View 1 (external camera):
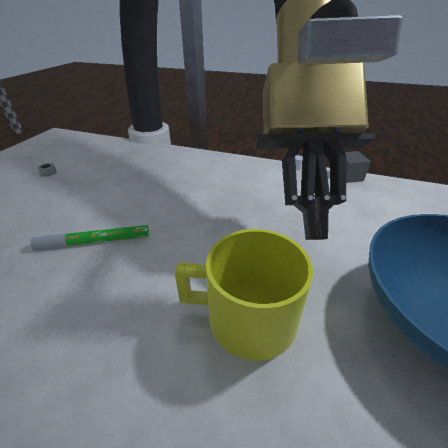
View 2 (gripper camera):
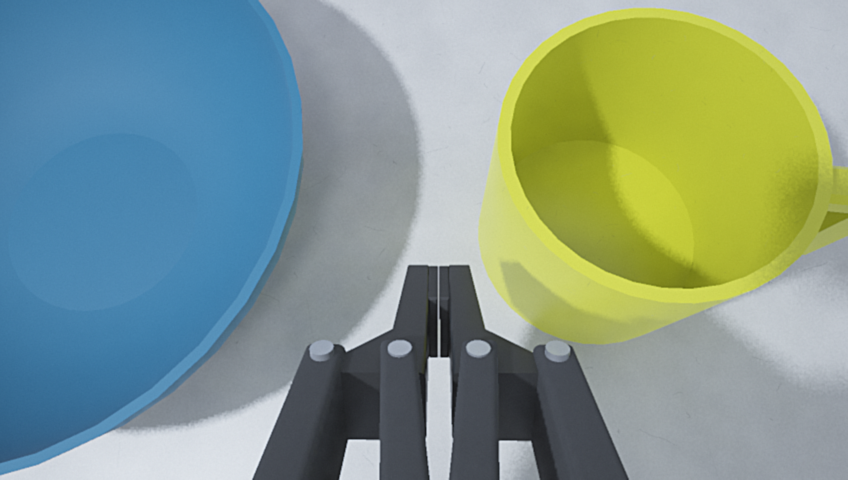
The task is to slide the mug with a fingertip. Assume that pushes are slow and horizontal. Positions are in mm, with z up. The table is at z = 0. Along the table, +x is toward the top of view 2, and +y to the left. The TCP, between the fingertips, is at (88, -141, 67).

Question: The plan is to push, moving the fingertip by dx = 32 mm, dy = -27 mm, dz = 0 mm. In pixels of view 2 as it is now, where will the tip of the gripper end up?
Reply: (535, 182)

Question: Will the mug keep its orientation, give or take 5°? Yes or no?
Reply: No

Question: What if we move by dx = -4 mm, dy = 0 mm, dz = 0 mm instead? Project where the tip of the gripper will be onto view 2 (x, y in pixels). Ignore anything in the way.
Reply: (438, 308)

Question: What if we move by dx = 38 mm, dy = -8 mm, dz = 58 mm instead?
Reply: (479, 20)

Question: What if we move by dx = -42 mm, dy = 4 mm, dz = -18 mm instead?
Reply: (426, 460)
